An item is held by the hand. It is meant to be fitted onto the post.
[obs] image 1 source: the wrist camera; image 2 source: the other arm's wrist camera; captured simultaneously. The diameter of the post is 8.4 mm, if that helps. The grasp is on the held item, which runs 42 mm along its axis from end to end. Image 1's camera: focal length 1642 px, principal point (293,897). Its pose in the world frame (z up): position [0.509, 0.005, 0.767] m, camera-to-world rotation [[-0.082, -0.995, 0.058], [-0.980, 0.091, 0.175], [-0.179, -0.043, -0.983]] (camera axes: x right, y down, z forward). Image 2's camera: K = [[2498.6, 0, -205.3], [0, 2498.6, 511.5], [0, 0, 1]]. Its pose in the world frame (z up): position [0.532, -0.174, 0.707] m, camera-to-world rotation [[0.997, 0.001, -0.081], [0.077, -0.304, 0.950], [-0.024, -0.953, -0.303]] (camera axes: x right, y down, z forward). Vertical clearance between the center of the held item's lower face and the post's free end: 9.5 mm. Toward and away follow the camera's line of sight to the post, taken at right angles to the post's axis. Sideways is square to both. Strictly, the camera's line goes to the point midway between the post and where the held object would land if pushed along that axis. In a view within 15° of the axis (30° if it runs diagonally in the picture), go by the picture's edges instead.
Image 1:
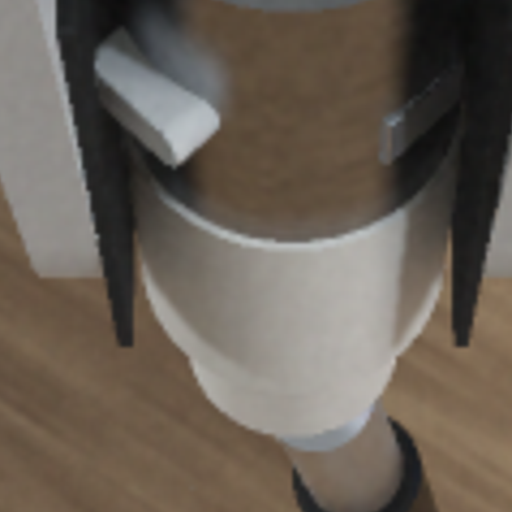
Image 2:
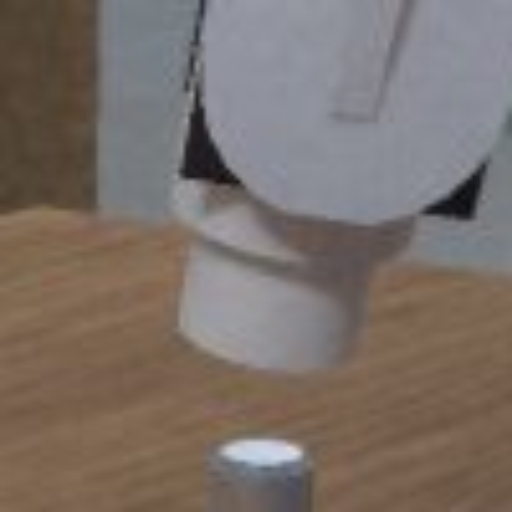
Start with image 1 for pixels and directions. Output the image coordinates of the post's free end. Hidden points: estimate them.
(316,390)
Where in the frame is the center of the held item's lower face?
(293,341)
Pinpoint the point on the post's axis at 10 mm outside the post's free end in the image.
(292,339)
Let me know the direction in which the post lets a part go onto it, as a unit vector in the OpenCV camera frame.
[0.18, 0.04, 0.98]
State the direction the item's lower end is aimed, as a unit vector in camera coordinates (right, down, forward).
[0.00, 0.19, 0.98]
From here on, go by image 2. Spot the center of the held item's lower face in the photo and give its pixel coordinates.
(266,336)
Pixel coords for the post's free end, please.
(261,451)
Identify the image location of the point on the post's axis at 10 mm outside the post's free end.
(265,330)
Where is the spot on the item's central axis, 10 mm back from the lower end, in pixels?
(290,219)
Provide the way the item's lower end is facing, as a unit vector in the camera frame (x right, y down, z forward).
[-0.10, 0.87, 0.48]
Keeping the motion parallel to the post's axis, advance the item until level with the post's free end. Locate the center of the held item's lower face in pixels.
(262,451)
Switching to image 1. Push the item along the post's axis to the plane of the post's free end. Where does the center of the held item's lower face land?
(316,390)
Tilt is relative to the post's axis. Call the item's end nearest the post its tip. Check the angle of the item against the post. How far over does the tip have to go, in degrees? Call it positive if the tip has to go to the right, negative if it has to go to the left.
+13°
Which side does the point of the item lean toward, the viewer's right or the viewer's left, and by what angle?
The viewer's left, 13°
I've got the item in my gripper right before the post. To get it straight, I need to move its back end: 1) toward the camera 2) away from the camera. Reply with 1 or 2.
1
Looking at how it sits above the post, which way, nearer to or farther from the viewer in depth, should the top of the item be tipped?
Toward the viewer
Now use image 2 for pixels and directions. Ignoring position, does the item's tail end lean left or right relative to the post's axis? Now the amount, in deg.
9 degrees right
